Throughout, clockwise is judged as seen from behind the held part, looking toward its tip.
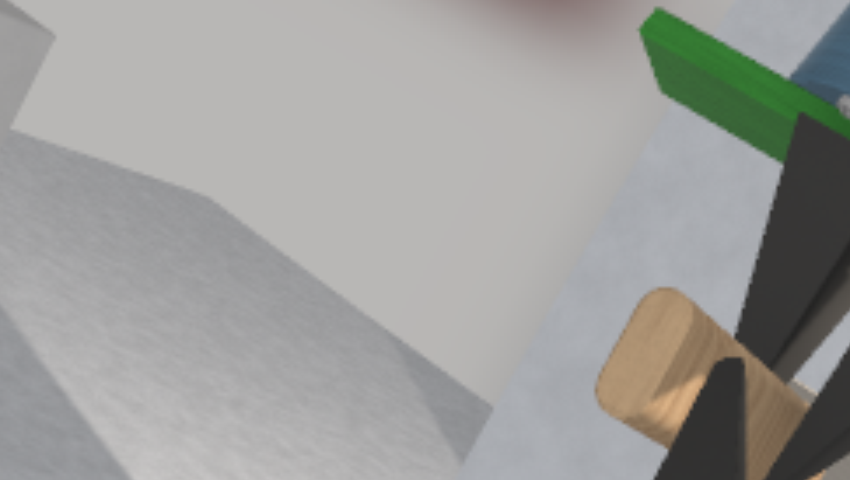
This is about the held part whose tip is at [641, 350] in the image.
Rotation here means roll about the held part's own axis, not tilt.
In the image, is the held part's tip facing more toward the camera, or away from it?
Toward
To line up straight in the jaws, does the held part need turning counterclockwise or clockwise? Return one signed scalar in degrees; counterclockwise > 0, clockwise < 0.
6
